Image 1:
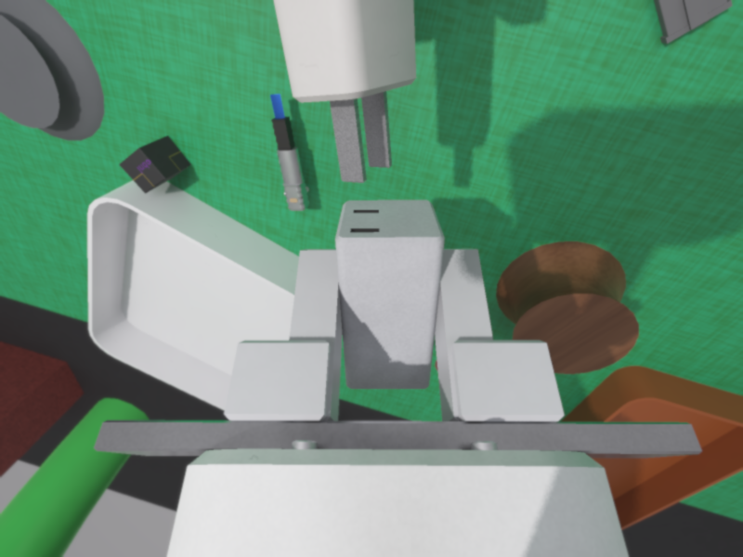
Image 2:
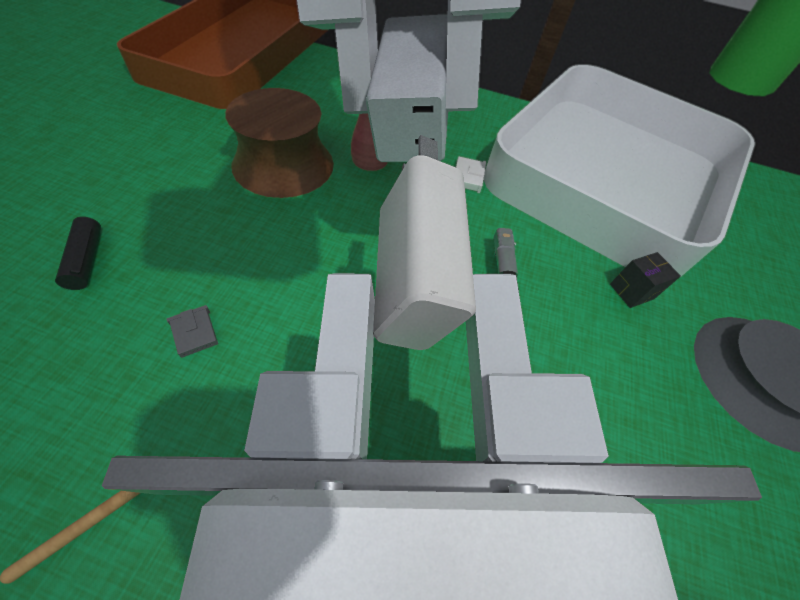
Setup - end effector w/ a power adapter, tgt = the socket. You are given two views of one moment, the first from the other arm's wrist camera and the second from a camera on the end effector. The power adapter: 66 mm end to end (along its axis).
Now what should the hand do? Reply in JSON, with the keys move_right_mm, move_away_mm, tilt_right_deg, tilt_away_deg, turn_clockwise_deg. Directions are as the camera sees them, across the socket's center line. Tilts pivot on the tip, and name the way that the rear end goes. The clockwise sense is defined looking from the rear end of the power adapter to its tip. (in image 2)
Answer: {"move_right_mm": 0.4, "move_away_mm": -2.4, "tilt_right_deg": -5, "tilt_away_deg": 1, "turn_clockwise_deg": -30}
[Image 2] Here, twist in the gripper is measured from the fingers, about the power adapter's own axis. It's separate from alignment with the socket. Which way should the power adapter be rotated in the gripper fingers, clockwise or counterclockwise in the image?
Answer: Counterclockwise
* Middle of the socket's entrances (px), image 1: (365, 220)
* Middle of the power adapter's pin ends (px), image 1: (368, 174)
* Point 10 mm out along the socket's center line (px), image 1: (364, 182)
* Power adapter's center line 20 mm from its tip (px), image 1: (358, 84)
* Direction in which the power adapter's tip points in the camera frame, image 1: [0.11, 0.84, 0.52]
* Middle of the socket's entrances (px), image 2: (423, 126)
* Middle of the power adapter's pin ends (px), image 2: (419, 153)
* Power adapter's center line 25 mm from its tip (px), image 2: (419, 208)
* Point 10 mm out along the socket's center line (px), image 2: (421, 144)
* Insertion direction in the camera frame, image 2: [0.11, -0.86, 0.49]
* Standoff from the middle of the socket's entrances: 11.6 mm
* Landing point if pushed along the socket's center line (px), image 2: (421, 131)
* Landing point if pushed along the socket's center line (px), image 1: (368, 216)
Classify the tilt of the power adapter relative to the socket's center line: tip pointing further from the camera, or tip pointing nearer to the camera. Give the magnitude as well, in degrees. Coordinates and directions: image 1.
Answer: 0 degrees
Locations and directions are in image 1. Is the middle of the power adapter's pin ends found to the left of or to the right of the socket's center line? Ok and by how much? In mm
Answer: Right, 0.9 mm
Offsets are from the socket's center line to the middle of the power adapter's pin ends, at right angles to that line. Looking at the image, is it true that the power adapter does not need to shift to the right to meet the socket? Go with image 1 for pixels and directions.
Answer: Yes
